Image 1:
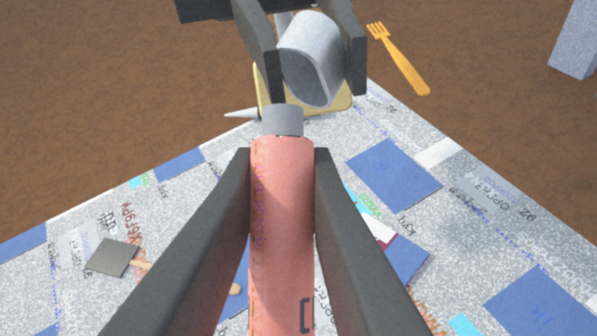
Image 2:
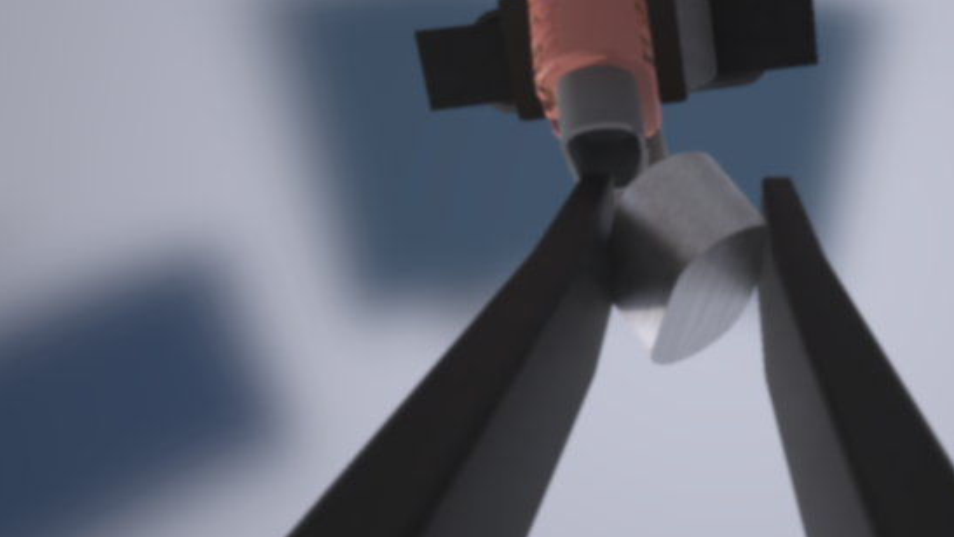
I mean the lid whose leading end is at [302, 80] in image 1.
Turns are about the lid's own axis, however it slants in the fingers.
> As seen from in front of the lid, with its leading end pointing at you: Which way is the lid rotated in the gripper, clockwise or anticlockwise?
anticlockwise
